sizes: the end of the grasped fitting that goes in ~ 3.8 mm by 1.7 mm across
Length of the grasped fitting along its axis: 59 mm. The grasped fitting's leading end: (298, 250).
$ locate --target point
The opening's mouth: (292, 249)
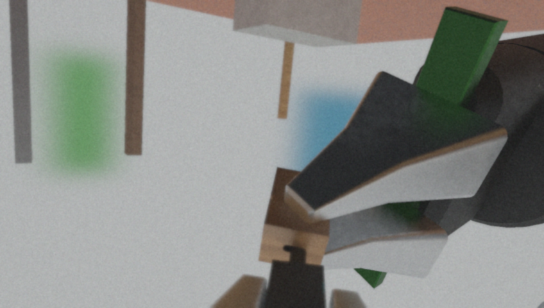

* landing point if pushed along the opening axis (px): (298, 249)
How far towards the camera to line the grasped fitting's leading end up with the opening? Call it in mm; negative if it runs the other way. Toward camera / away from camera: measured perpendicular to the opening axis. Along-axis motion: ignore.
0
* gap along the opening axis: 0 mm
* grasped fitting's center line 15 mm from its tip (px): (295, 294)
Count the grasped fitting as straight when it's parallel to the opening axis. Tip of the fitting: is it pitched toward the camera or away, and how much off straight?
Away, 17°
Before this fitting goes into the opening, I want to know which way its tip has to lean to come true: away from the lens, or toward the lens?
Toward the lens
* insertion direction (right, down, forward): [0.14, -0.54, 0.83]
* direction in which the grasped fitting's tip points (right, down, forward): [0.11, -0.28, 0.95]
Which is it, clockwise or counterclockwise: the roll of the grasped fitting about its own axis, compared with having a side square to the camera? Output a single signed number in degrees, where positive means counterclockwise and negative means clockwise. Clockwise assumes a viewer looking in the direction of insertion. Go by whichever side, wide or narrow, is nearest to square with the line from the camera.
-2
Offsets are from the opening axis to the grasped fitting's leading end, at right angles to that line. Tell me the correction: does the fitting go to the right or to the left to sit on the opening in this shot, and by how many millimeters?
To the left, 1 millimeter
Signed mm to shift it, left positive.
1 mm
